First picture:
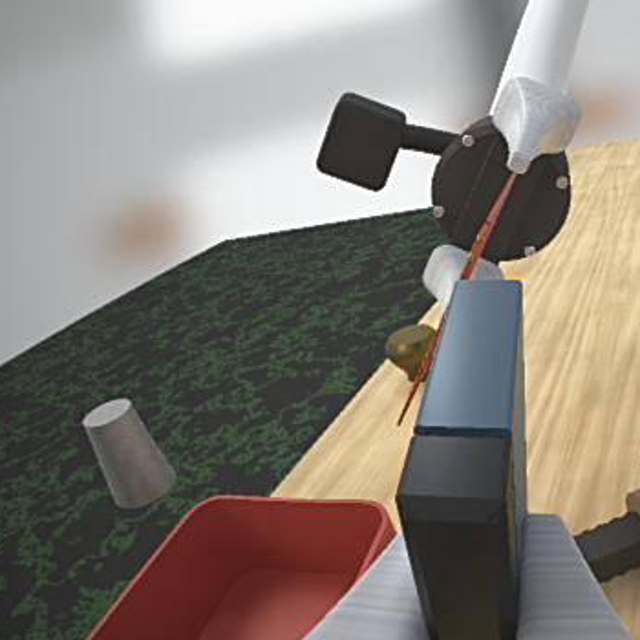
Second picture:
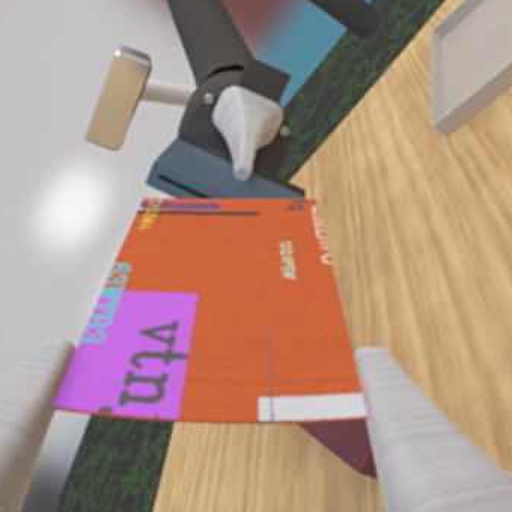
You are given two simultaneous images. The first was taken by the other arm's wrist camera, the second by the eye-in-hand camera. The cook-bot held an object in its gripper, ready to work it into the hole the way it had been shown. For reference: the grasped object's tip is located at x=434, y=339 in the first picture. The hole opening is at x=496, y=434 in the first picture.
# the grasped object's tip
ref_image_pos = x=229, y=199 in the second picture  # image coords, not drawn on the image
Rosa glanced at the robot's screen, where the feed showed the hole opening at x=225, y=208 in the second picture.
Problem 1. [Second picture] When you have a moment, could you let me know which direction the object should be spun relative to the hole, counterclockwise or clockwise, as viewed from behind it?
Clockwise
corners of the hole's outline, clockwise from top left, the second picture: x=161, y=175, x=292, y=234, x=289, y=239, x=159, y=179
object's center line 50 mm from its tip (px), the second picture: x=218, y=297

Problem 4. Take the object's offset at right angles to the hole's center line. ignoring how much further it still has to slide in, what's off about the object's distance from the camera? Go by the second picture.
it's too close

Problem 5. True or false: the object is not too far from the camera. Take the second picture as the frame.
True
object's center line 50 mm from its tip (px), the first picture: x=471, y=265
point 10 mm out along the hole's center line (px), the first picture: x=500, y=401
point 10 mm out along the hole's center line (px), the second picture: x=221, y=218
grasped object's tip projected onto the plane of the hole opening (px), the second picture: x=239, y=170
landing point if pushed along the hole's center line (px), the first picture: x=409, y=426

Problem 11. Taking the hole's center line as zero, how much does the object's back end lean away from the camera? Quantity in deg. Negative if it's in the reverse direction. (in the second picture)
4

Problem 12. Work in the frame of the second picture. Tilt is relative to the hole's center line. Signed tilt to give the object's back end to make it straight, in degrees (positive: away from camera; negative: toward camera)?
-4°

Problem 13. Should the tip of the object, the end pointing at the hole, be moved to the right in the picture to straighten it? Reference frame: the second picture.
Yes

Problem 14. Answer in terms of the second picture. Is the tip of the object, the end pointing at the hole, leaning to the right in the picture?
No

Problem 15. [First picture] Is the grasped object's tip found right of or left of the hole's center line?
left

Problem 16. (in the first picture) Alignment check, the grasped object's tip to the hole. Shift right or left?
right
